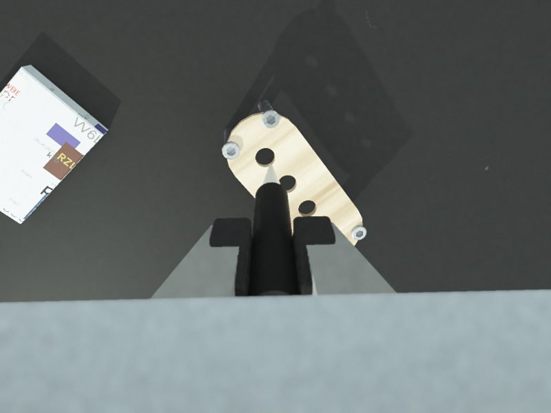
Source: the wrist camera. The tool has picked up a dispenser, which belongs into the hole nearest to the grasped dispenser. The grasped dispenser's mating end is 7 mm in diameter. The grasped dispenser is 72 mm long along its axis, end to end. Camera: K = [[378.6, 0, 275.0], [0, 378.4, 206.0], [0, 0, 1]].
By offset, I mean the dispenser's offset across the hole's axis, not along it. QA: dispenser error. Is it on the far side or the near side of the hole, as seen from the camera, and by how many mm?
Near side, 2.6 mm
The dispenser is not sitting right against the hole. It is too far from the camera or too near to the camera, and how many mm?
Too near to the camera, by 2.6 mm.
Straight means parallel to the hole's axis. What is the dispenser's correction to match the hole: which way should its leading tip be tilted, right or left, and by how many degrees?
Left, 5.9 degrees
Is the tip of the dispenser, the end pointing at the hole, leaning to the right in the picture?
Yes
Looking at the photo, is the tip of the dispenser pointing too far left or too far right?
It's pointing too far right.
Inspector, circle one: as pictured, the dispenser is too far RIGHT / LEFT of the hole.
Right
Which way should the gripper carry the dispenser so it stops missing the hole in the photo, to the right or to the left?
It should carry it to the left.
